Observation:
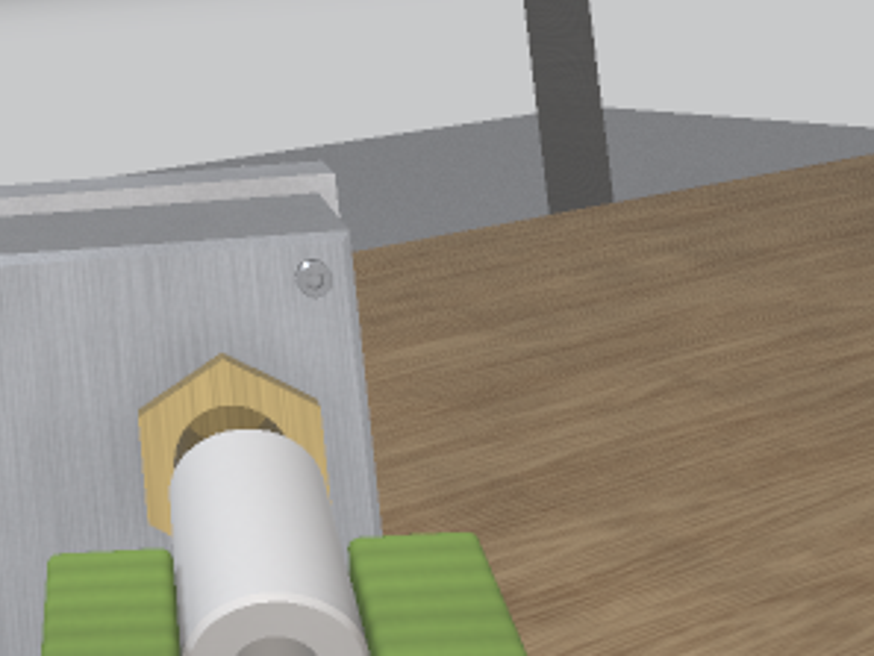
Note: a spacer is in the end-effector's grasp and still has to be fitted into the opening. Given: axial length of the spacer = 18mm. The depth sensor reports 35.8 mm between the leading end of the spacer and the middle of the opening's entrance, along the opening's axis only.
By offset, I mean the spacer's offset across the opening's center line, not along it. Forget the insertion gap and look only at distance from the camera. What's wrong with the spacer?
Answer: Too close to the camera.

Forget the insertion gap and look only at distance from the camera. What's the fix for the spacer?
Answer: Move it away from the camera.

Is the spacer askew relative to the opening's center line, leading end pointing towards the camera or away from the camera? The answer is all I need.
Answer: towards

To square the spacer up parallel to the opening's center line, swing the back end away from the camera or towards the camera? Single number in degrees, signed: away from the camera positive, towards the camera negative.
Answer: -19
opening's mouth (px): (234, 466)
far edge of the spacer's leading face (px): (257, 555)
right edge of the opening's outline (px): (293, 458)
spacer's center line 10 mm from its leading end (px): (262, 585)
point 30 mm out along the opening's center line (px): (256, 602)
